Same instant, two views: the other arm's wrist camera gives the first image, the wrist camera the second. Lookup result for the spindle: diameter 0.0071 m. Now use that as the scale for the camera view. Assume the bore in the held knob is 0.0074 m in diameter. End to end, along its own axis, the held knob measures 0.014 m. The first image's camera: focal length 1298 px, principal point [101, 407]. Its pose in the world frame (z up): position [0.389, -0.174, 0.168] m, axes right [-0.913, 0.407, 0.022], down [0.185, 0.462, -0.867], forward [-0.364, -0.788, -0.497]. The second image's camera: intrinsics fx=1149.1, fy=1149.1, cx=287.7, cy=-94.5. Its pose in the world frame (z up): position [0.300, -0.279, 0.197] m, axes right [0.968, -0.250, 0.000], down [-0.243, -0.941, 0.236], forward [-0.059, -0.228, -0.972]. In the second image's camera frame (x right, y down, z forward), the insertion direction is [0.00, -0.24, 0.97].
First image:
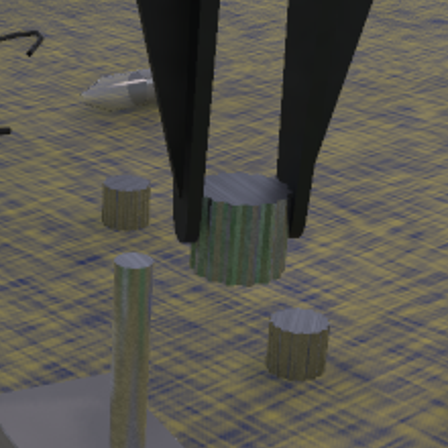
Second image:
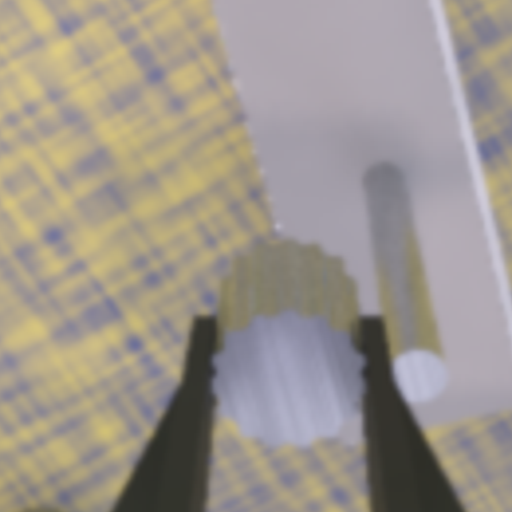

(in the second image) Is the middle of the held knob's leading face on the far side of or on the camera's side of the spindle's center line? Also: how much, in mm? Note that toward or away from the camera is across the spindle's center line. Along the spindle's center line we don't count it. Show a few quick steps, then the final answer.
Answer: The second image: leading end at [288, 301], spindle at [418, 376]
The first image: leading end at [236, 267], spindle at [133, 260]
Let g be the gap along the axis, d the offset away from the second image's camera, and s the offset to the right in the second image
s ≈ -14.4 mm
In the second image it looks -10.0 mm out along the axis: 0.59 g + 0.8 d + 0.07 s = -10.0
In the first image it looks -0.5 mm out along the axis: 0.92 g + 0.38 d - 0.12 s = -0.5
Solving: g = 3.2 mm, d = -13.6 mm
So: camera's side, 13.6 mm
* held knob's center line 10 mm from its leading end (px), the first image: [241, 212]
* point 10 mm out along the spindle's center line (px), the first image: [135, 208]
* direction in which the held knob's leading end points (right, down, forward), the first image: [-0.02, 0.87, 0.50]
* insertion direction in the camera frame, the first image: [-0.02, 0.87, 0.50]
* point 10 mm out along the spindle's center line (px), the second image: [427, 432]
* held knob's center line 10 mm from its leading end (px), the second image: [288, 354]
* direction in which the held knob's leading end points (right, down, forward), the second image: [0.00, -0.24, 0.97]
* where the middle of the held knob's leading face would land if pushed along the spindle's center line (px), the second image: [288, 286]
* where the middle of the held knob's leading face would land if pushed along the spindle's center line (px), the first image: [235, 284]

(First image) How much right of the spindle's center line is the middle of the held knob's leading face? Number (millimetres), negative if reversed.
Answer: 18.2

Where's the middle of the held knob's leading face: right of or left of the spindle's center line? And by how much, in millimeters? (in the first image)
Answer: right, 18.2 mm
